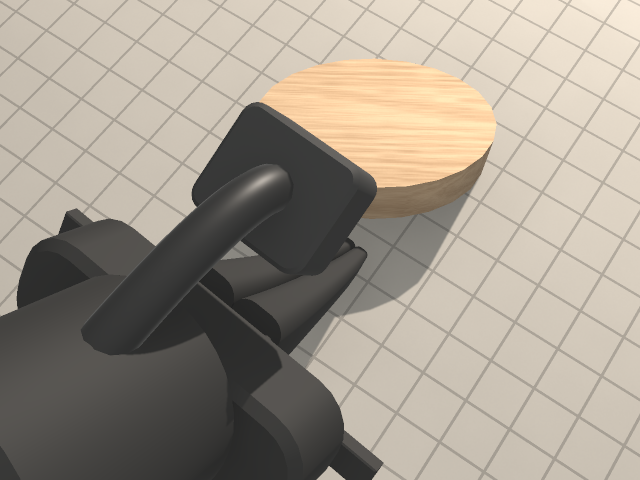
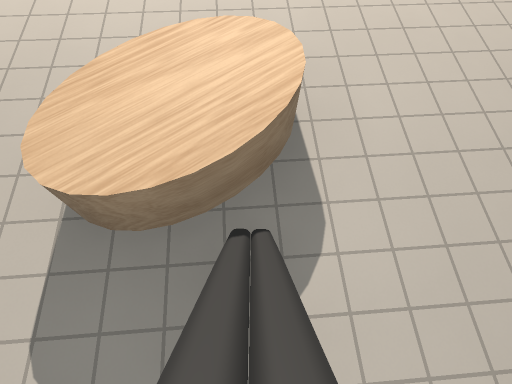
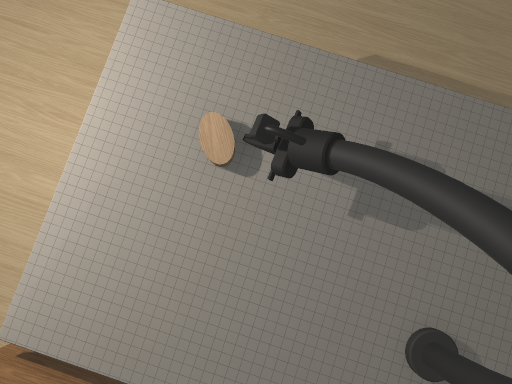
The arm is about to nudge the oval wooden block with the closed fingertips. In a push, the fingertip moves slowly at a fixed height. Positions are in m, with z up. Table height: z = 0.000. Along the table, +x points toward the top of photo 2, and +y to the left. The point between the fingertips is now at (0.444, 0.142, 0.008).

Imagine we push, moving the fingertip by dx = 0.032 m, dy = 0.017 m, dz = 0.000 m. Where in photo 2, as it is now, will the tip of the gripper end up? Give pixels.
(205, 162)

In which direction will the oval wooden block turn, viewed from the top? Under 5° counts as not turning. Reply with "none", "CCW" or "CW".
none
